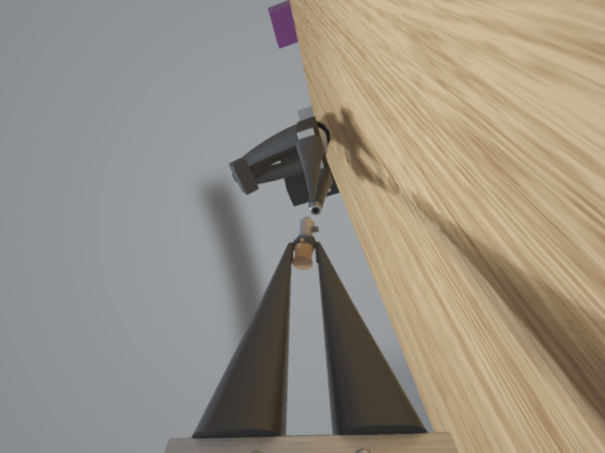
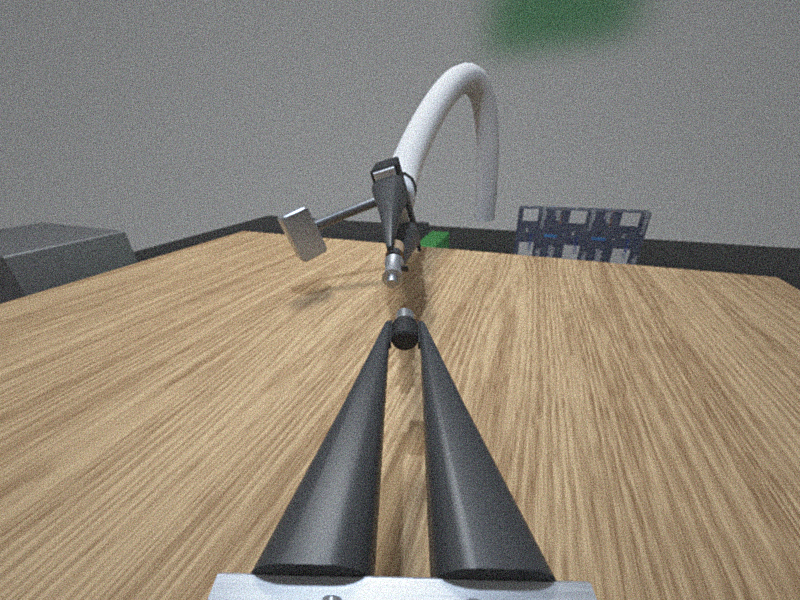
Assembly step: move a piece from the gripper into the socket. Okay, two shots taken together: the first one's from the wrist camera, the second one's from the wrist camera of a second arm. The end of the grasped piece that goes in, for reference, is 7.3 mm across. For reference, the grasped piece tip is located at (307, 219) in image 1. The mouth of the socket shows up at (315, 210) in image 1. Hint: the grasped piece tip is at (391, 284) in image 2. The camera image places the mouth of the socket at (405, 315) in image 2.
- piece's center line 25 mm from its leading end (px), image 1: (305, 238)
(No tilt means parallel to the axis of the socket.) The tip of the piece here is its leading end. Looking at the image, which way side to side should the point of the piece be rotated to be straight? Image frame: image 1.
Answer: Left
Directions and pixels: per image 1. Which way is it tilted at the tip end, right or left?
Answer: right
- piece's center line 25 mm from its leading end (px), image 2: (393, 265)
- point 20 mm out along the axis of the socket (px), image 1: (315, 222)
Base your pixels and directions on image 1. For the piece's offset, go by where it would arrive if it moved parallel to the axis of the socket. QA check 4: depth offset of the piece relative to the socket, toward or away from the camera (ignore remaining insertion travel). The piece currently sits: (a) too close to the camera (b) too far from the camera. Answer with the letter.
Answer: a
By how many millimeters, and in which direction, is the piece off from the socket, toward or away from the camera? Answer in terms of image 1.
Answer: 7 mm toward the camera
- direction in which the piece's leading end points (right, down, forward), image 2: [-0.04, 0.59, -0.80]
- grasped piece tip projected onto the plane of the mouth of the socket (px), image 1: (307, 204)
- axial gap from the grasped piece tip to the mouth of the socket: 27 mm
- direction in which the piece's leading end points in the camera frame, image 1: [0.08, -0.60, 0.80]
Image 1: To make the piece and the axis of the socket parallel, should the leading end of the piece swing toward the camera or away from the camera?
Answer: away
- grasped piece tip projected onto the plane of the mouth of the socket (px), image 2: (389, 308)
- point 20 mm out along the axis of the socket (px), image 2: (405, 297)
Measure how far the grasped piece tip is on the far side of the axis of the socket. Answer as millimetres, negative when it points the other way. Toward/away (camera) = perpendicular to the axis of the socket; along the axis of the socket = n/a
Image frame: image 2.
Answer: -5
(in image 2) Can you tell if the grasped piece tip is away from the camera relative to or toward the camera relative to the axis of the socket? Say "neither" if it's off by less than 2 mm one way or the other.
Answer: toward
